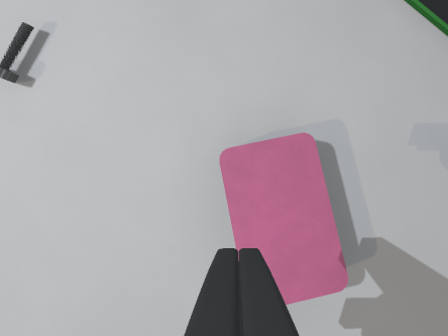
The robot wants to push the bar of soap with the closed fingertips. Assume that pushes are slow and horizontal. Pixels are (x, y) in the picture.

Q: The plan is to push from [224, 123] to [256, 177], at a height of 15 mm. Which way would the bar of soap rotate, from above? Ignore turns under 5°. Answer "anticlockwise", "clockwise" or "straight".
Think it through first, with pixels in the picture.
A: In the picture, it goes mostly down.
The center of mass is at [278, 214].
The push's line passes through the center of mass.
Pushing down, through the center of mass, slides it with almost no turn.
Answer: straight
